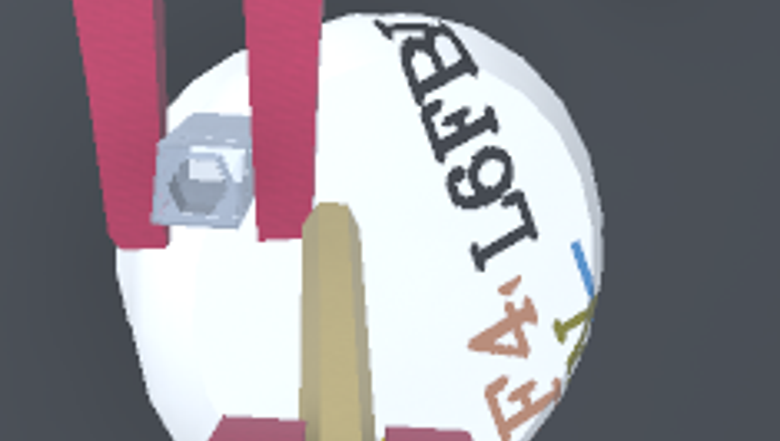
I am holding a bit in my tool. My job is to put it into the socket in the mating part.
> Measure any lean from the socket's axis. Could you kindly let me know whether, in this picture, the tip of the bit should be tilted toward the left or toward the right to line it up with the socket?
The tip should be tilted toward the right.
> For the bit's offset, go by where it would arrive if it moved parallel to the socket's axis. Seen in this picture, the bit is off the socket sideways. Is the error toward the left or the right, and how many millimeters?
Toward the right, 13 mm
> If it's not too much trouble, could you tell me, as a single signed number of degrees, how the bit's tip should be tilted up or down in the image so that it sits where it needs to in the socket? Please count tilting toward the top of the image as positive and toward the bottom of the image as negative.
-11°
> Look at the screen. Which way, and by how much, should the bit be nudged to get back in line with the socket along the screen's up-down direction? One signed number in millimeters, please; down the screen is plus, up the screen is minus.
-4 mm
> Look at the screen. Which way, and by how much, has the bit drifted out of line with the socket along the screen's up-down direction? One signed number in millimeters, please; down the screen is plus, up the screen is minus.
+4 mm
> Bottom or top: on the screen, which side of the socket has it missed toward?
bottom
